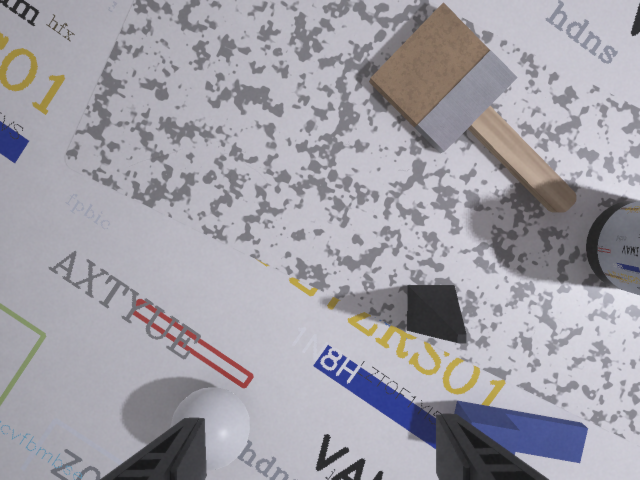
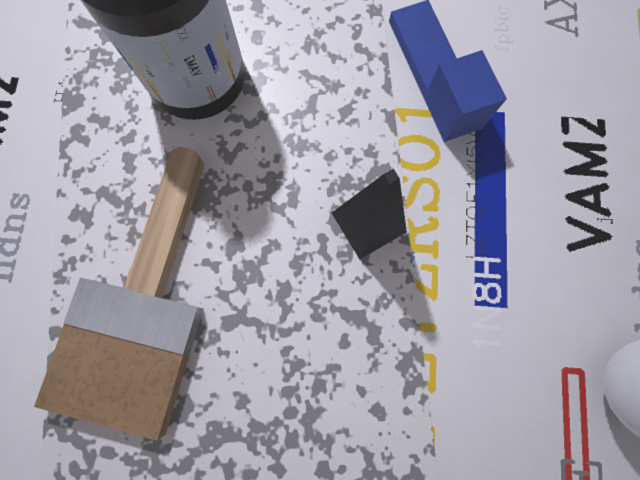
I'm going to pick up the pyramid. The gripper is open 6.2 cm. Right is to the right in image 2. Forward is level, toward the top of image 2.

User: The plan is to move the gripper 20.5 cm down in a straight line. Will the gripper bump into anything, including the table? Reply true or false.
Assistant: false
